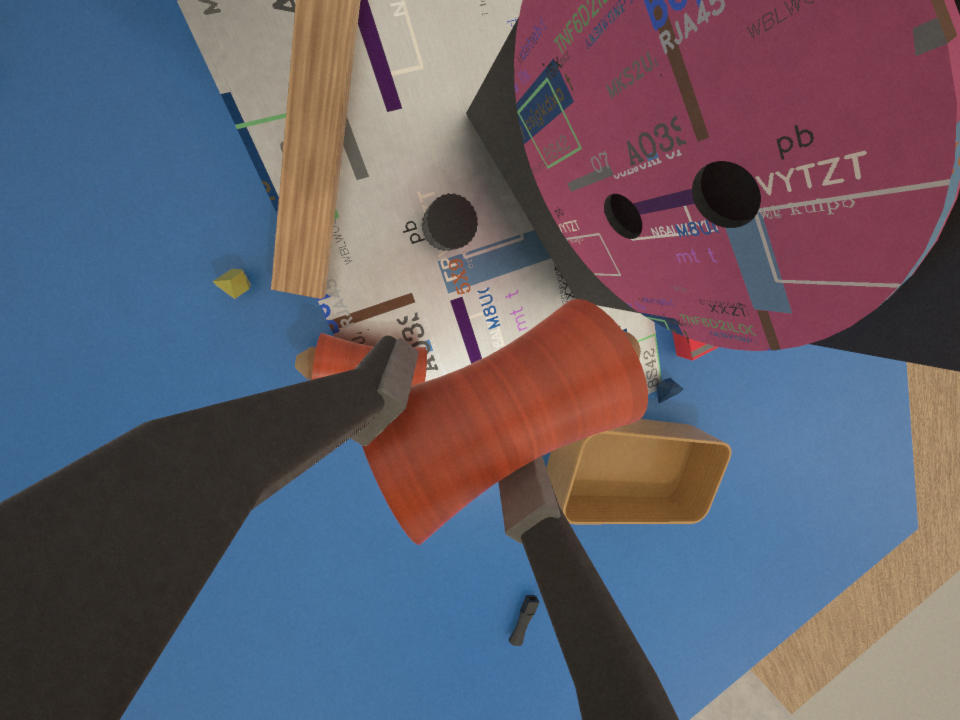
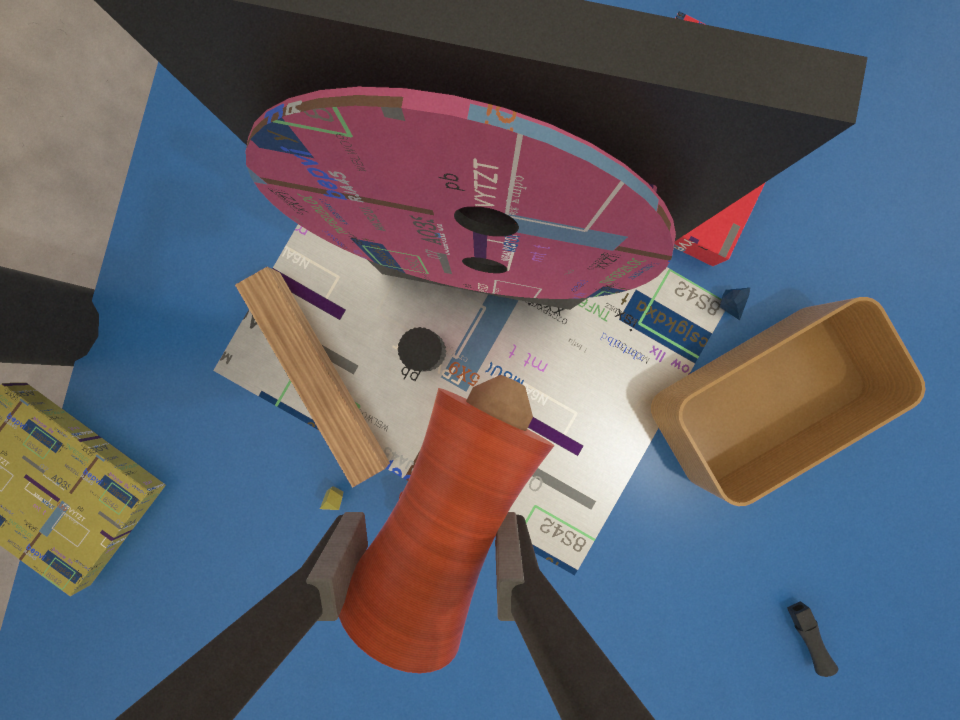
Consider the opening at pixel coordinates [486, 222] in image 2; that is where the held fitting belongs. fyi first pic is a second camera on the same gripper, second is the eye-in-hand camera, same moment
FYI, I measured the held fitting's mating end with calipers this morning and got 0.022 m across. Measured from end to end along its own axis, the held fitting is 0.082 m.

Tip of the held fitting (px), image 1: (630, 345)
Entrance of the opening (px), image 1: (723, 196)
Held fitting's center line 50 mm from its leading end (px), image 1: (491, 416)
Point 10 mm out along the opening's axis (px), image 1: (699, 216)
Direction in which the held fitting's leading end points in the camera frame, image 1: [0.88, -0.43, 0.19]
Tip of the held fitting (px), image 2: (512, 380)
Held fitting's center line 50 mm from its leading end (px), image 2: (445, 519)
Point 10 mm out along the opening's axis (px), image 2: (480, 251)
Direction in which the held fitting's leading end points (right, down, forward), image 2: [0.44, -0.90, 0.06]
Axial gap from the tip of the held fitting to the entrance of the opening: 51 mm
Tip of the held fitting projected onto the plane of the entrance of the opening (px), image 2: (541, 230)
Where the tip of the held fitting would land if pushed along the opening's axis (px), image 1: (748, 246)
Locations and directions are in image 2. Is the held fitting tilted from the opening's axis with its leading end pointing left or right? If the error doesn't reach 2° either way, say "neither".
Right
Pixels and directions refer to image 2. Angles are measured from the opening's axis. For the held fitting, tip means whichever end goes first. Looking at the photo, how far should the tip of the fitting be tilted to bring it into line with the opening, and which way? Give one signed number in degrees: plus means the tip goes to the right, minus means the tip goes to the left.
-15.5°
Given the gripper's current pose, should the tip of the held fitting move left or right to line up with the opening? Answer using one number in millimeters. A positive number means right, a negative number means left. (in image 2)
-18
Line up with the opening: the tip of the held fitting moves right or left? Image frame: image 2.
Left
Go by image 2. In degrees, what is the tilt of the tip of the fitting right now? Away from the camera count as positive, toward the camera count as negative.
+3.3°
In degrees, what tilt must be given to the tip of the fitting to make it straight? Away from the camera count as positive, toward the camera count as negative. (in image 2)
-3.3°
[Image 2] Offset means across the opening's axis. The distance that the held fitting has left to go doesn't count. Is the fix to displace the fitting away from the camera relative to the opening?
Yes
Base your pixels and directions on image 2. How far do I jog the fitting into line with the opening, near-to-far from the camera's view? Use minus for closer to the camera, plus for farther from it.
+2 mm
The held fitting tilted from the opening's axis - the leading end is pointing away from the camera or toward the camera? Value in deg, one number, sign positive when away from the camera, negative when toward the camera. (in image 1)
10.5
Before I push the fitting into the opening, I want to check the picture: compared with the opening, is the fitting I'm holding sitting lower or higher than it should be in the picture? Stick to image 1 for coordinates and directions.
lower
